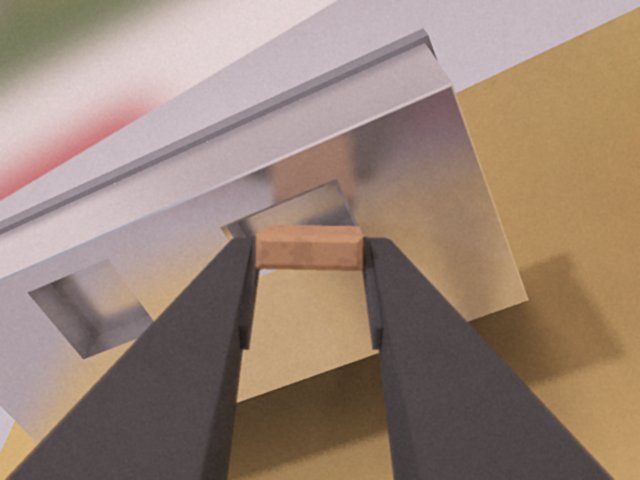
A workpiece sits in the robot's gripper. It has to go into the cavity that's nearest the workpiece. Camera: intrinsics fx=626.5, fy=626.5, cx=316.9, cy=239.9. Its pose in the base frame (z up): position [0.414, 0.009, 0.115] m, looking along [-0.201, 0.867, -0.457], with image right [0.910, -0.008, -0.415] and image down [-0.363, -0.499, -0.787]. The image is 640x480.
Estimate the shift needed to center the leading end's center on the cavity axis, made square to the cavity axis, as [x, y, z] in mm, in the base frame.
[-4.8, 0.0, 0.4]
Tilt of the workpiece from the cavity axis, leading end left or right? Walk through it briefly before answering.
Leading end at (314, 239)
20 mm back along its center line: (309, 252)
If it were straight, that would be at (315, 299)
The difference has a component of 7.3 px left
At about 6.06 px/mm, that's 7.3 / 6.06 = 1.2 mm
Its rear end leans asin(1.2 / 20) = 3° that way, so its leading end points right
=> Right
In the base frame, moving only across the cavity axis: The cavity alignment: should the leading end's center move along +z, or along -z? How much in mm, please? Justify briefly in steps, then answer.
Move right ≈ -4.5 mm, along [0.90, 0.00, -0.44]
Move to the far side ≈ 1.8 mm, along [-0.44, 0.00, -0.90]
z: -4.5 × -0.44 + 1.8 × -0.9 = 0.4 mm
=> 0.4 mm +z
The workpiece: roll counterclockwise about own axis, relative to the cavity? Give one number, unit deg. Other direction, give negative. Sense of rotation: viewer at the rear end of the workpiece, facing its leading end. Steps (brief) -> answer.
Across its leading end, its midline runs from (275, 238) to (354, 240)
Matched to the cavity, that would run from (278, 255) to (350, 223)
So it's rolled about 25° clockwise
=> -25
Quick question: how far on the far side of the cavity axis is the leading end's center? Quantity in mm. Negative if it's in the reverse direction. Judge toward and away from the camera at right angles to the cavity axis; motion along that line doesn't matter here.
-1.8
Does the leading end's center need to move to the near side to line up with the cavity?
No
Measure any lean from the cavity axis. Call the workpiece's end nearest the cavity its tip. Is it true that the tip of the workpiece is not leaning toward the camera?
Yes
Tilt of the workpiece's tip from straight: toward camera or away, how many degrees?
Away, 24°
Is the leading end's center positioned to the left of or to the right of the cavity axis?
Right
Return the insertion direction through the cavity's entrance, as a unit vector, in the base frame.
[0.00, 1.00, 0.00]
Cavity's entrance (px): (292, 231)
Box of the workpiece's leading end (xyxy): [275, 229, 354, 249]
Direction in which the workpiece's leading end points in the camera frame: [0.04, -0.11, 0.99]
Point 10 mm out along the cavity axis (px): (290, 257)
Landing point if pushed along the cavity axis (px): (314, 224)
